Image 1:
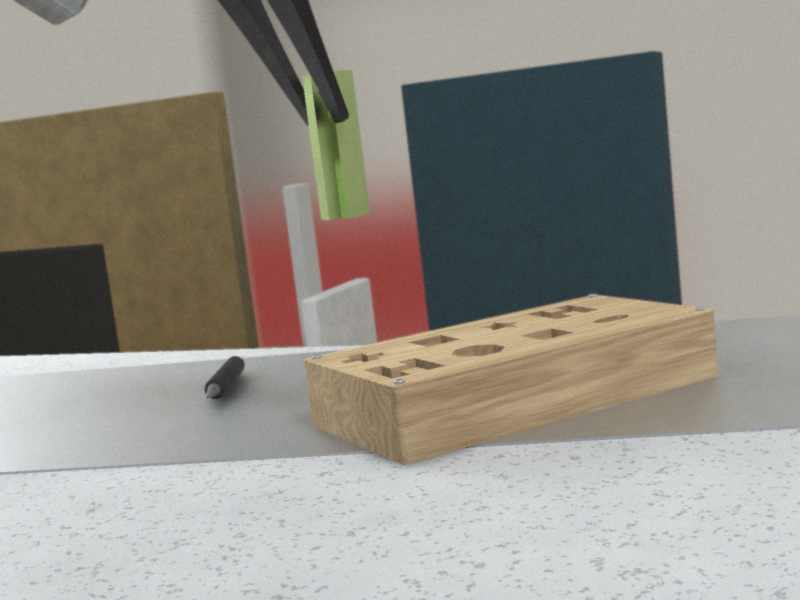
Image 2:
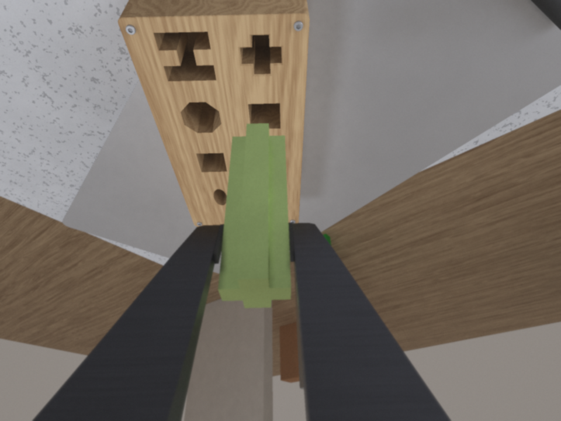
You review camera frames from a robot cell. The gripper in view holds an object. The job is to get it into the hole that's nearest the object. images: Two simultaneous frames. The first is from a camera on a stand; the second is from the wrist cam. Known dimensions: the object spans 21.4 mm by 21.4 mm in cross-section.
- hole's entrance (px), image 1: [363, 356]
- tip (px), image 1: [345, 216]
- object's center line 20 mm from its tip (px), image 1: [340, 173]
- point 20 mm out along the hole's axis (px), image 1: [358, 315]
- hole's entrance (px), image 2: [261, 56]
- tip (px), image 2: [259, 144]
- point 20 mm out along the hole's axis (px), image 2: [260, 78]
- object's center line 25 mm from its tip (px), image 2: [258, 189]
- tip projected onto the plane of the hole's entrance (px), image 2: [261, 56]
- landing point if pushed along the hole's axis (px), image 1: [363, 356]
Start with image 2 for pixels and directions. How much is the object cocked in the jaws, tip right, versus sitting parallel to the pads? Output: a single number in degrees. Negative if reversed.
0
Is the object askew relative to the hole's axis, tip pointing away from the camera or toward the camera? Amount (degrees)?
0°
